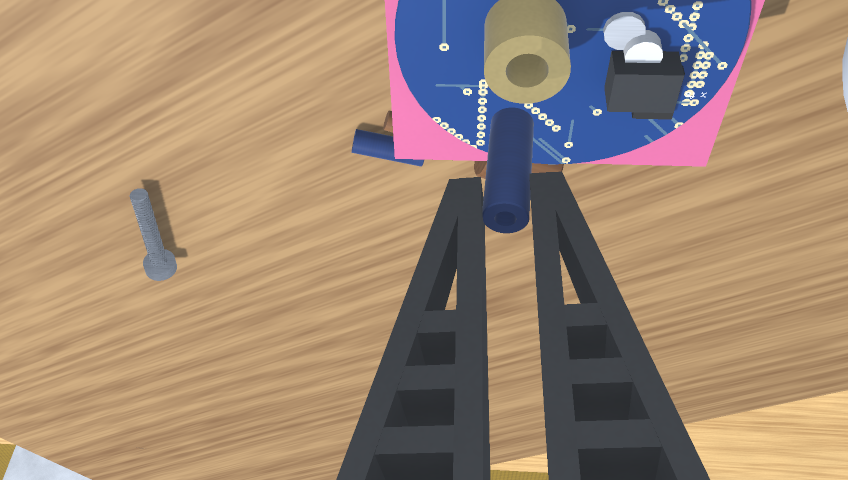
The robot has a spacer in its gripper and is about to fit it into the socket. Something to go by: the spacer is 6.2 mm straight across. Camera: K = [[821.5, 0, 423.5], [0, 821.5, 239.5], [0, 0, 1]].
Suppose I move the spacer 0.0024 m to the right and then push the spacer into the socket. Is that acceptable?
Not yet. Tilt the spacer's rear end 4° to the right, pivoting on its tip. Then make that move, and guide it straight in.
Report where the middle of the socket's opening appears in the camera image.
(527, 70)
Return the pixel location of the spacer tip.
(512, 123)
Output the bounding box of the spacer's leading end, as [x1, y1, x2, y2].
[490, 107, 533, 139]
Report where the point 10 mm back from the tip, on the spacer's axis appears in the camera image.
(508, 173)
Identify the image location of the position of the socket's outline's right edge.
(548, 69)
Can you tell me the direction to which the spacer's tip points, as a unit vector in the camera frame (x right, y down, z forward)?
[0.12, -0.76, 0.64]
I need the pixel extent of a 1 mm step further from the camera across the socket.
5.2
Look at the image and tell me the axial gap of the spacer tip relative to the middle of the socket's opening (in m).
0.0113
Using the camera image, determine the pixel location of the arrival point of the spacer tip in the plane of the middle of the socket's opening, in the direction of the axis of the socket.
(511, 72)
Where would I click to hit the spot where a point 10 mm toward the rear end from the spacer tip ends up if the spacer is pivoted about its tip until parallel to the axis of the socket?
(513, 174)
